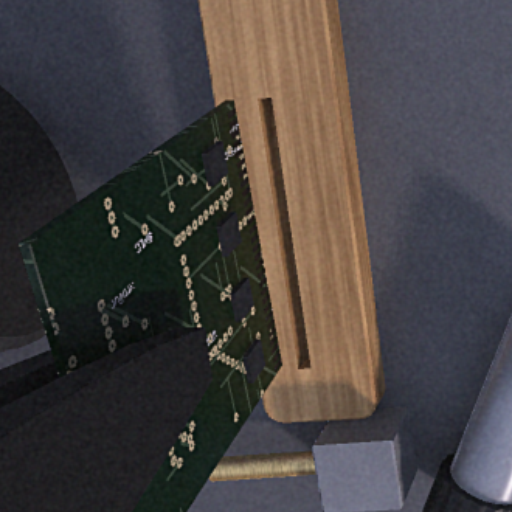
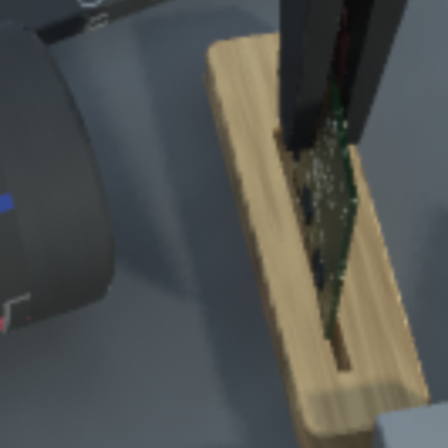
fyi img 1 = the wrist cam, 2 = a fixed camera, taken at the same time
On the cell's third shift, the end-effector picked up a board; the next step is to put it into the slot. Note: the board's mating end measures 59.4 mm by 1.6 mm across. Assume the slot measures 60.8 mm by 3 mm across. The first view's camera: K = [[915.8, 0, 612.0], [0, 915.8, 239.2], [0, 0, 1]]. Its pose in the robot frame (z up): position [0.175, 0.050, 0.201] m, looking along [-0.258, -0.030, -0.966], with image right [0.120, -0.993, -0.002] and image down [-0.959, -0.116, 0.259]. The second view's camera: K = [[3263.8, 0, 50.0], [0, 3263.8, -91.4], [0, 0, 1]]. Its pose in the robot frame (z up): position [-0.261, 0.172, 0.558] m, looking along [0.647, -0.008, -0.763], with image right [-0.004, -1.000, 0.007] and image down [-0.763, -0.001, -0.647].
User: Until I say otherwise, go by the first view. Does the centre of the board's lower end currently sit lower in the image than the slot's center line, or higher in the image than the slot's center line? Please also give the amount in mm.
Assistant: higher, 2.6 mm
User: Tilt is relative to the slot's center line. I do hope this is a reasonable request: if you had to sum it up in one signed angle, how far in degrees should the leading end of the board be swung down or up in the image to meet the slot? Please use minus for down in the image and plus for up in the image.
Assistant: -10°
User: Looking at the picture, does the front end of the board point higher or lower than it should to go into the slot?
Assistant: higher
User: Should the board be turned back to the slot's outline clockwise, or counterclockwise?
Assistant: counterclockwise
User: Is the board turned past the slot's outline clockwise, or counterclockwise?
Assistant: clockwise
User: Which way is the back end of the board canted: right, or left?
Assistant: It's canted left.
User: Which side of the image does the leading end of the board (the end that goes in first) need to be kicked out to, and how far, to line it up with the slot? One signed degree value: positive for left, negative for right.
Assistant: 2°
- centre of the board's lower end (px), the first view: [256, 241]
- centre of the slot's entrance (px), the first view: [285, 238]
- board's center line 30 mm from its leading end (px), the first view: [190, 313]
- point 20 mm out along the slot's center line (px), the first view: [250, 265]
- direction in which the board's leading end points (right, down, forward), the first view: [0.03, -0.42, 0.91]
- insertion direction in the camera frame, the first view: [0.00, -0.26, 0.97]
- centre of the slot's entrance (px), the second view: [310, 245]
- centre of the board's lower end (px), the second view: [303, 203]
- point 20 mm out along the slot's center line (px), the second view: [317, 188]
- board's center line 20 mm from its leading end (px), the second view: [310, 160]
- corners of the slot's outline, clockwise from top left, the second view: [271, 127], [284, 126], [352, 370], [338, 373]
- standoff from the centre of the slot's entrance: 11.5 mm
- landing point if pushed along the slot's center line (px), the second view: [300, 236]
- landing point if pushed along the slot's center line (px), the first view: [276, 227]
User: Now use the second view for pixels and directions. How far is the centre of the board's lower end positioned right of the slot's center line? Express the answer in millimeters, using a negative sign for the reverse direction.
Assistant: -2.3
